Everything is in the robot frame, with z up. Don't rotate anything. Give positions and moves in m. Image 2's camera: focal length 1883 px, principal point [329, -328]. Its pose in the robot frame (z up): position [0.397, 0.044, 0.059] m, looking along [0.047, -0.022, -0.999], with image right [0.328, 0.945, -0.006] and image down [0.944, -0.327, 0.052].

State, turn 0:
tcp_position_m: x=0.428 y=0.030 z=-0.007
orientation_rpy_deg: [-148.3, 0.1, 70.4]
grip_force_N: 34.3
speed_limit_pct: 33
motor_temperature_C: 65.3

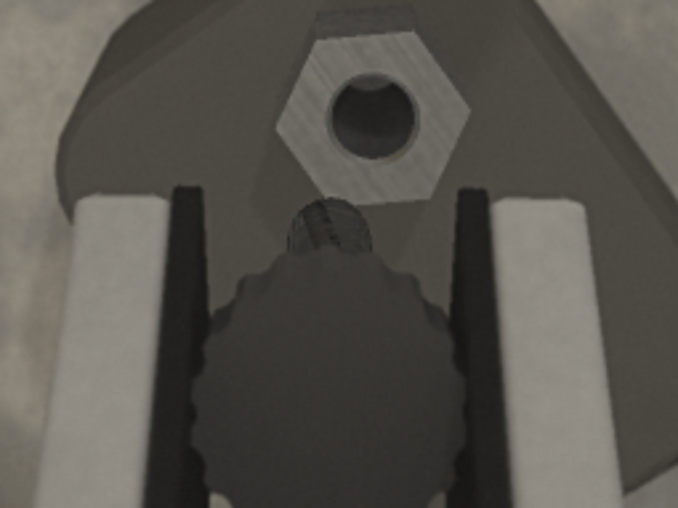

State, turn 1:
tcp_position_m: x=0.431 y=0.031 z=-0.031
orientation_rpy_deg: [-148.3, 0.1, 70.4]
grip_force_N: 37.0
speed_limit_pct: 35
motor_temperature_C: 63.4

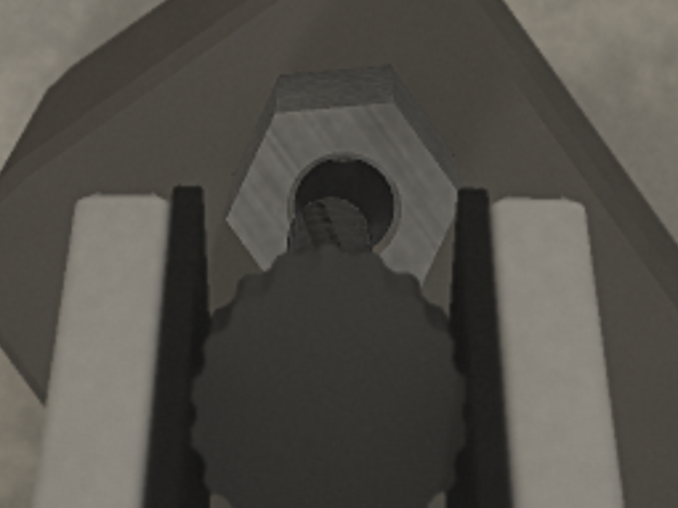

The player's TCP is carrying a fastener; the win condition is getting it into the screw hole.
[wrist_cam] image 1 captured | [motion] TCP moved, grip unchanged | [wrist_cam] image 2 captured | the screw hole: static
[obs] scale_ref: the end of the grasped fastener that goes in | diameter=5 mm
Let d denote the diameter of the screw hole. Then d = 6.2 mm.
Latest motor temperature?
63.4 C

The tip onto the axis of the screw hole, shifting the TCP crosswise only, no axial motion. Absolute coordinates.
x=0.431 y=0.032 z=-0.031
